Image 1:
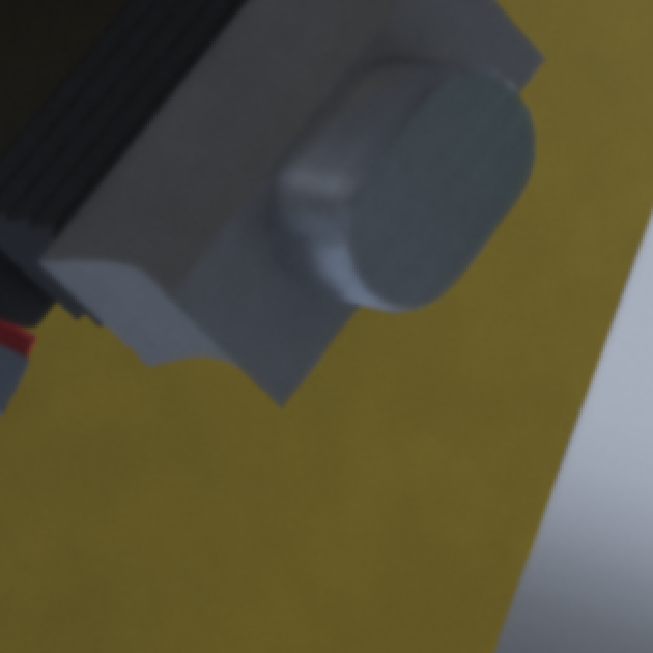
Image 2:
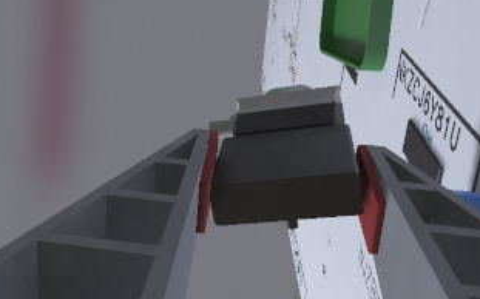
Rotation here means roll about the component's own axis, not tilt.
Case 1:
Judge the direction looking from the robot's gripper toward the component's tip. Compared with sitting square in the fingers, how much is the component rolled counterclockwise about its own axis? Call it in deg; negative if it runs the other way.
14

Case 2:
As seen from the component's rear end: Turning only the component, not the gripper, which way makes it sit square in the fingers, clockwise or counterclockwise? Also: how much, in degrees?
Clockwise, 14 degrees
